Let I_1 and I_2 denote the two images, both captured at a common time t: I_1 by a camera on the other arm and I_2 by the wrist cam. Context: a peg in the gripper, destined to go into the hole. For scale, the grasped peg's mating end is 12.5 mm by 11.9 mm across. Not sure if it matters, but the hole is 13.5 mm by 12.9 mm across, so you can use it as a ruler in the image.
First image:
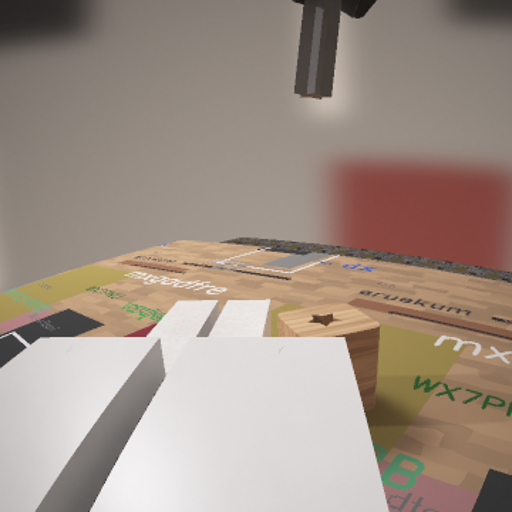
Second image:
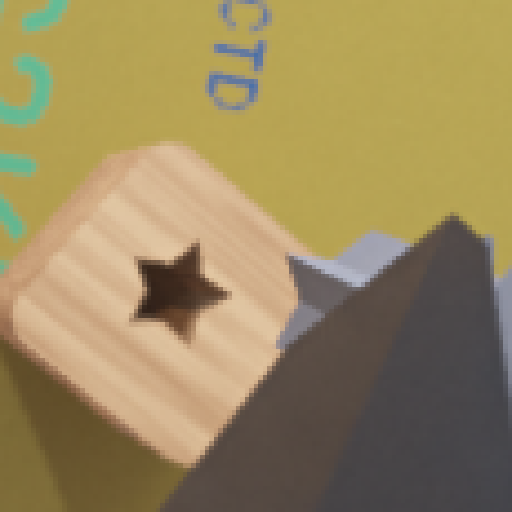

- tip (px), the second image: (340, 302)
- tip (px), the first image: (312, 96)

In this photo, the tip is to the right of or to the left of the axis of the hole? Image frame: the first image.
left

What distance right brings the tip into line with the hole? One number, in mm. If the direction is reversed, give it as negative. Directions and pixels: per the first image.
2.5
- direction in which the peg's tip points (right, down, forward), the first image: [-0.09, 0.90, 0.43]
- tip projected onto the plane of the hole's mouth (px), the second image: (158, 279)

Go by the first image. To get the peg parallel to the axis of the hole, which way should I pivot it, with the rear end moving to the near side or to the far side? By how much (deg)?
far side, 1°

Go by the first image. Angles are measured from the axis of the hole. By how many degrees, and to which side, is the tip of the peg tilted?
7° to the left
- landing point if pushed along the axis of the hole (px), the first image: (317, 320)
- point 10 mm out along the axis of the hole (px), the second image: (193, 295)
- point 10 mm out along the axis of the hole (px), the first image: (323, 293)
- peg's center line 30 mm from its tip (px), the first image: (320, 16)

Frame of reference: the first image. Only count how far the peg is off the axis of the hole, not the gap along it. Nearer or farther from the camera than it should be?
nearer
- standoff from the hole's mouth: 80.8 mm
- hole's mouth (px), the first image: (323, 319)
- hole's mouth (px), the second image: (176, 293)

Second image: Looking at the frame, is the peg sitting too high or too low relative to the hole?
Too high

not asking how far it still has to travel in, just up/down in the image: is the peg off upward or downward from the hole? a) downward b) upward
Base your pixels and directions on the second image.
b

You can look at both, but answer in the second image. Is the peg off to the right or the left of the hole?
It's off to the left.

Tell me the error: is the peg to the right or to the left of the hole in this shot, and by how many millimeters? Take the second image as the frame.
To the left, 2.3 millimeters

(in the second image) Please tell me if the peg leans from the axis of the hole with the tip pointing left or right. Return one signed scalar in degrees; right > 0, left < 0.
-2
